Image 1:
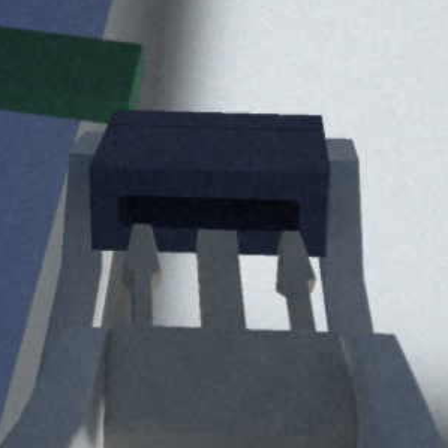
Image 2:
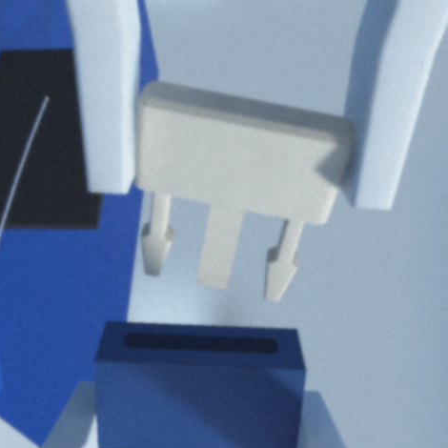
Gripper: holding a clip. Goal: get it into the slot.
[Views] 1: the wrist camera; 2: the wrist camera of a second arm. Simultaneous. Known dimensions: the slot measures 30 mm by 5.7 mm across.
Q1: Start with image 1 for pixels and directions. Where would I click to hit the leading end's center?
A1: (215, 237)
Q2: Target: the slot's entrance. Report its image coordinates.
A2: (208, 213)
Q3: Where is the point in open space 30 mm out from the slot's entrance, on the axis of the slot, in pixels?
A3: (196, 300)
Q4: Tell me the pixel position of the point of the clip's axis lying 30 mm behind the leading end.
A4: (229, 399)
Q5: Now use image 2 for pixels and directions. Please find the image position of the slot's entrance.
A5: (200, 342)
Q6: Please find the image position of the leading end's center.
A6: (212, 280)
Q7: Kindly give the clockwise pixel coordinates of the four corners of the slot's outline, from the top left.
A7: (125, 332), (276, 338), (279, 353), (122, 347)
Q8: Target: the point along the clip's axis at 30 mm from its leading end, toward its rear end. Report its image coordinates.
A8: (240, 147)
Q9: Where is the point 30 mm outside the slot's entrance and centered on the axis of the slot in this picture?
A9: (206, 195)
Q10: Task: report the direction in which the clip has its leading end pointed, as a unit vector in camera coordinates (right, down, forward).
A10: [-0.11, 0.68, 0.72]
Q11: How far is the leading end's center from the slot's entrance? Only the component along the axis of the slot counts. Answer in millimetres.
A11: 12.8 mm
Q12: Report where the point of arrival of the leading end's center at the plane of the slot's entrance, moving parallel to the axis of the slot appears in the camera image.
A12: (209, 338)
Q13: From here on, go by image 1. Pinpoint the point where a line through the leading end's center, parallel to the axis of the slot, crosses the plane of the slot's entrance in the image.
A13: (219, 204)
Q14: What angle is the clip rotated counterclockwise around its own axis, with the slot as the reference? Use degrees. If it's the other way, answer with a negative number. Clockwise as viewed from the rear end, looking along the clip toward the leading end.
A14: -6
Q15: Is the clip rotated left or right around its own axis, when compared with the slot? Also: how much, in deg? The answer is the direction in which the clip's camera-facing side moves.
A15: right, 6 degrees
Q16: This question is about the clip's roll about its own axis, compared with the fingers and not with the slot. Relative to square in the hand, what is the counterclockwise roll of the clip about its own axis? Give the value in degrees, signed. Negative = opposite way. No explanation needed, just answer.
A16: -7
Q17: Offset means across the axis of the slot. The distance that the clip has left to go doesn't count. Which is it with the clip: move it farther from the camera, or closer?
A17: Move it farther from the camera, 1.8 mm.
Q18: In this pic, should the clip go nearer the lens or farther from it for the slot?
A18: Farther
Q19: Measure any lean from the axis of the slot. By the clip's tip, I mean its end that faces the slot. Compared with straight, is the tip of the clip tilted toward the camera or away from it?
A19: The tip is tilted 19° toward the camera.
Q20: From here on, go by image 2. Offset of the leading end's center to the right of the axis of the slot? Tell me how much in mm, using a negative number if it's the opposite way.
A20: 1.8
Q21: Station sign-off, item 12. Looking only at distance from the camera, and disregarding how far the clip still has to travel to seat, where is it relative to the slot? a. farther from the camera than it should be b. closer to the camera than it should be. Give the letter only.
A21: a
